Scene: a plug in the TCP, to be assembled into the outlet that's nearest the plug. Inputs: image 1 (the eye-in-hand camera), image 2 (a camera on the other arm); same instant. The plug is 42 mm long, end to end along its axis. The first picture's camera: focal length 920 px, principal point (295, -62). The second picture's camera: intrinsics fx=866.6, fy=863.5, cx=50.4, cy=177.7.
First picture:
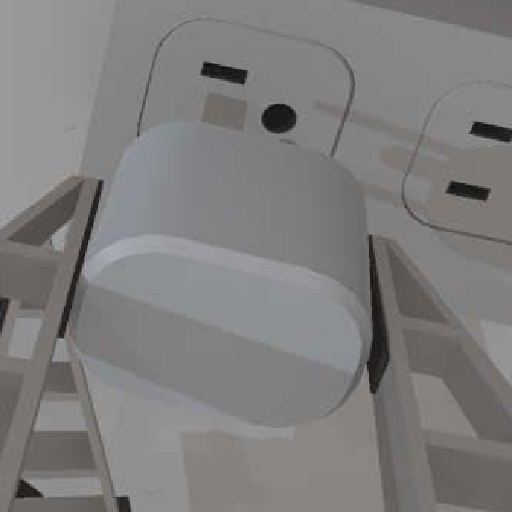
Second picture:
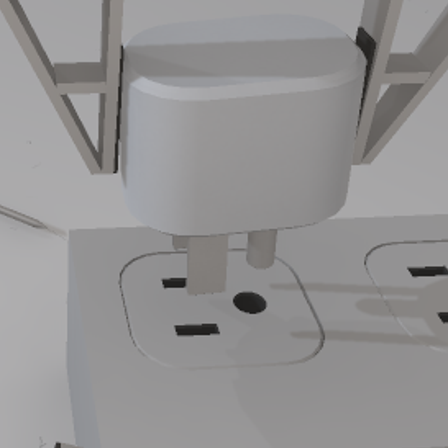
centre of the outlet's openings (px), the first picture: (245, 111)
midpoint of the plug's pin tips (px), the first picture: (249, 140)
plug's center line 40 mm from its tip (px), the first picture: (219, 332)
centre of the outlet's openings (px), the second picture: (217, 304)
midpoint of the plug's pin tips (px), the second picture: (226, 265)
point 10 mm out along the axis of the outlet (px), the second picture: (223, 260)
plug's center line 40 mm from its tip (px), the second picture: (238, 58)
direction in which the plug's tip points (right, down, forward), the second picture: [0.07, 0.83, 0.55]
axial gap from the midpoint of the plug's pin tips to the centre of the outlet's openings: 9 mm
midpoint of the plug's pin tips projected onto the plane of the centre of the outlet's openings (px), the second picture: (221, 302)
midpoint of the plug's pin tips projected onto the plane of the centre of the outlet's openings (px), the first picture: (250, 110)
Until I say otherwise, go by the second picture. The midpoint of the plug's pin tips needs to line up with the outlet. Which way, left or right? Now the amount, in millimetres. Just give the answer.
left, 1 mm
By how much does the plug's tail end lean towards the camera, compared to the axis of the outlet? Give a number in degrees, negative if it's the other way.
1
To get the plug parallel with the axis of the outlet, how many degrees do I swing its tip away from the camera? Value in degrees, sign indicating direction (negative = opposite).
-1
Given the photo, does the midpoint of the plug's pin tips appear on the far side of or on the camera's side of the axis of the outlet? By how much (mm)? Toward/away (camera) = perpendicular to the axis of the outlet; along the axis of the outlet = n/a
far side, 1 mm
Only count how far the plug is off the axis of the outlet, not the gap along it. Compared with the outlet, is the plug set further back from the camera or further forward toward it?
Further back
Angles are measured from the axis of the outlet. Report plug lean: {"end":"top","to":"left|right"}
{"end":"top","to":"left"}
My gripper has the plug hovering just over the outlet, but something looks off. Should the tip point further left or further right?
Further left.
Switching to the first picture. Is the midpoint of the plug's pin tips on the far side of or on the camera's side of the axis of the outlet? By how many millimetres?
0 mm
